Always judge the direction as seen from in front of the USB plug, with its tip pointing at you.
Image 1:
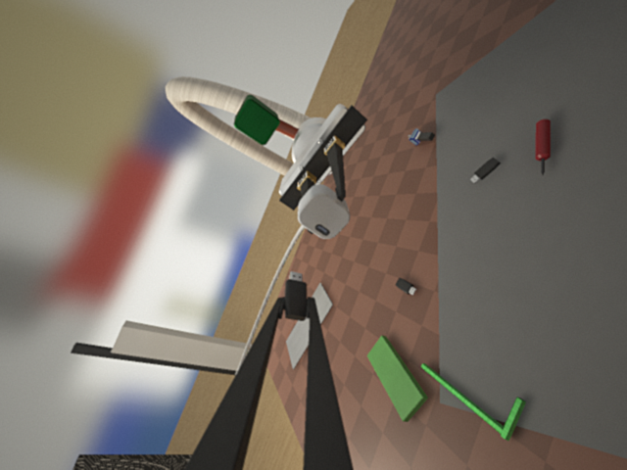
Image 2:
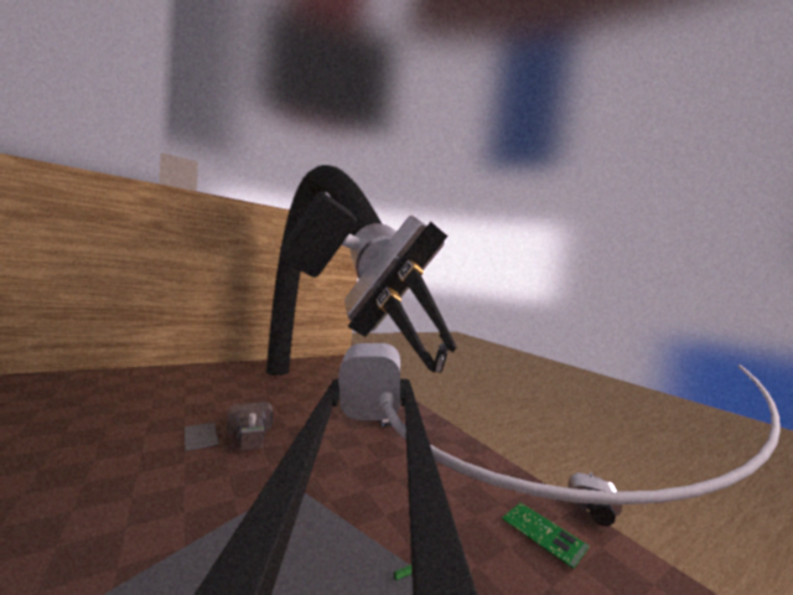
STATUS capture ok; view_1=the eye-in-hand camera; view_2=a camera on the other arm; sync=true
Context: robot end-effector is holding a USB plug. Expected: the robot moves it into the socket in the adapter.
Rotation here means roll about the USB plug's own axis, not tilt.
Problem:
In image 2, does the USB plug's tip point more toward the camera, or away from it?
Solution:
toward
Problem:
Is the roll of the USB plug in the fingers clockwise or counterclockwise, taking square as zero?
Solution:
counterclockwise
